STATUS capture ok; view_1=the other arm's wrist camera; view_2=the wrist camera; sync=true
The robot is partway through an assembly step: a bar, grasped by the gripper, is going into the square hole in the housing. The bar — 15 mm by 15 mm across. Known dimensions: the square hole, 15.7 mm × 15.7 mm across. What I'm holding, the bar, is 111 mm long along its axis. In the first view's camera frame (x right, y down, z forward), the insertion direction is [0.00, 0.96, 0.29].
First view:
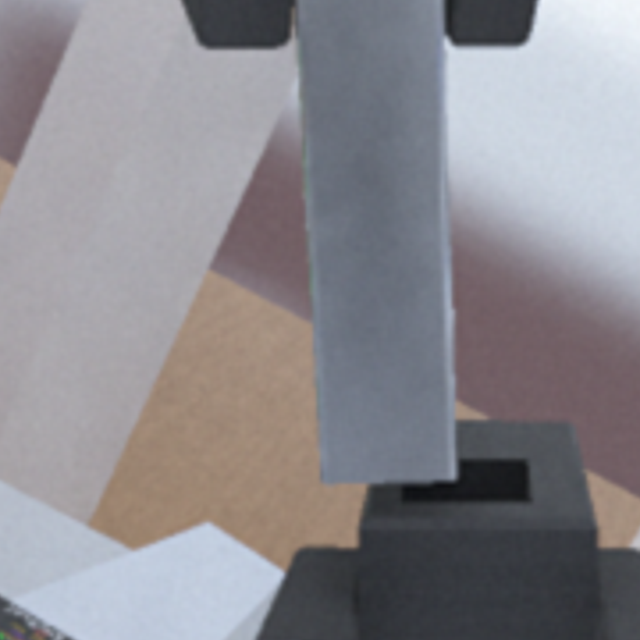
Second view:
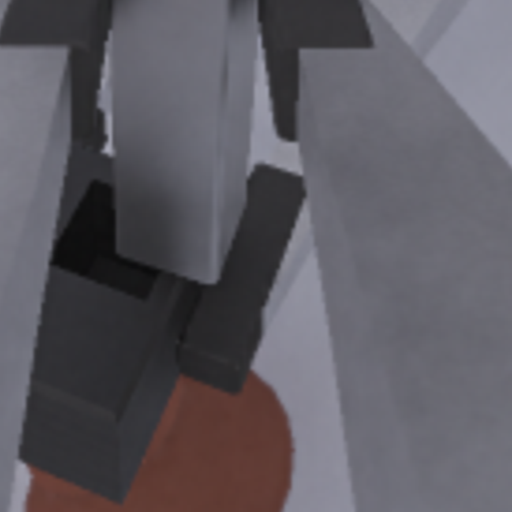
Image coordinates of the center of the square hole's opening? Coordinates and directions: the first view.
(464, 479)

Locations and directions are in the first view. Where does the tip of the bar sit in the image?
(389, 462)

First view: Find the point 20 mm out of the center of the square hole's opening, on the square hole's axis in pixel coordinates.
(464, 313)

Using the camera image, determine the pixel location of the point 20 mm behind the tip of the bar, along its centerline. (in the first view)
(382, 290)

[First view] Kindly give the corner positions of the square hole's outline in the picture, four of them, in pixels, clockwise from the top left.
(401, 457), (528, 458), (533, 502), (393, 502)

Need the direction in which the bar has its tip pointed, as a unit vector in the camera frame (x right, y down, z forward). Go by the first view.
[0.03, 0.96, 0.26]

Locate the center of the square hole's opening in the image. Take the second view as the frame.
(118, 237)

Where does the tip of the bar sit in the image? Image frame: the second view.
(181, 225)

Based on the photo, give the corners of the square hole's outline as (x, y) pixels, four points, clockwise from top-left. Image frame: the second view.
(92, 178), (189, 212), (146, 301), (45, 262)

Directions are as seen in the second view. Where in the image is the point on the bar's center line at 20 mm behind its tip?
(184, 141)

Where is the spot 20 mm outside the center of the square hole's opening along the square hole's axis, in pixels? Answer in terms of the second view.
(114, 150)

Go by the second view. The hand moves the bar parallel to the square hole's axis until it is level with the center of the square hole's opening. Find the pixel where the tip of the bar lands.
(181, 238)

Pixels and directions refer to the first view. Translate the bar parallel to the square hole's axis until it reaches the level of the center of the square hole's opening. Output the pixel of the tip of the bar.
(389, 488)

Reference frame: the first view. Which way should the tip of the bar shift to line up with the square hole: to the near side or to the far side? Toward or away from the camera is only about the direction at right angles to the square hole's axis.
Far side

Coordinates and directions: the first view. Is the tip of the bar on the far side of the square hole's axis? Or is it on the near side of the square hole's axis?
Near side

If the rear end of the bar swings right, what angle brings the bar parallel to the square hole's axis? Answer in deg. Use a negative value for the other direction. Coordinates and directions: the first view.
1

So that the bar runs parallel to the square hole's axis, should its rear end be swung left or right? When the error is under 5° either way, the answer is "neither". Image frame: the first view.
neither

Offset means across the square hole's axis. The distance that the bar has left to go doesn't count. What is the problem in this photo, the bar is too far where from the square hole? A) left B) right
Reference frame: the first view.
A

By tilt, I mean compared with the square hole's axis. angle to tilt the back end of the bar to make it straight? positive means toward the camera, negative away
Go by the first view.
+2°

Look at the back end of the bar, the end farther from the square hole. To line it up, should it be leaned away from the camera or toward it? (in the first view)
Toward it
